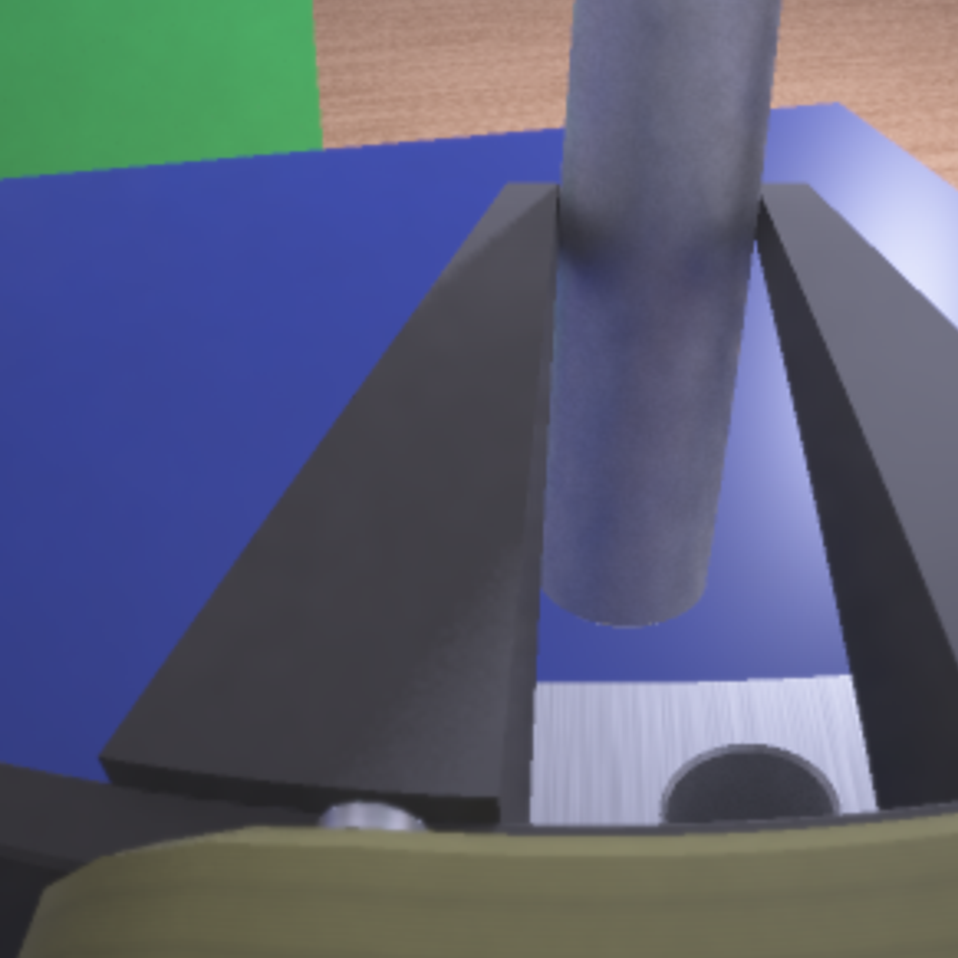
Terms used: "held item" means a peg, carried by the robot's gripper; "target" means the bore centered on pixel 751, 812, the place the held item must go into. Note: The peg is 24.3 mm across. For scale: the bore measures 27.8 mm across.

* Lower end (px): [619, 580]
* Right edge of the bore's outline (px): [835, 816]
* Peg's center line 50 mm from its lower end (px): [653, 256]
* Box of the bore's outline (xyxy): [666, 748, 835, 881]
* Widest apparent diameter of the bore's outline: 169 px
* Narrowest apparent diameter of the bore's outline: 133 px
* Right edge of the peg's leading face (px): [694, 589]
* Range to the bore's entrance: 19.3 cm
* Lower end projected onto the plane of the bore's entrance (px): [613, 765]

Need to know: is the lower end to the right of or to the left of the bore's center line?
Left

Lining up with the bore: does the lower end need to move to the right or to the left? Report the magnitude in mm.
Right, 24 mm

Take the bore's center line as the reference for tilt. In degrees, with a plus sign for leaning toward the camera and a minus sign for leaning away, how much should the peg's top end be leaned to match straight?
+8°

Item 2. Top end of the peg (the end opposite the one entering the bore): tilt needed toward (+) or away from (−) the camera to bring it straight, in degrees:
8°

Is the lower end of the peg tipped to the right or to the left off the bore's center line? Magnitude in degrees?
Left, 3°

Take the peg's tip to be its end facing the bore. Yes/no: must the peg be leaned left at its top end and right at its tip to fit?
yes

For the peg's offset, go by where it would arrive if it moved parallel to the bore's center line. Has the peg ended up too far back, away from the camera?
Yes

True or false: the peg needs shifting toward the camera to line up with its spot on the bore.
True
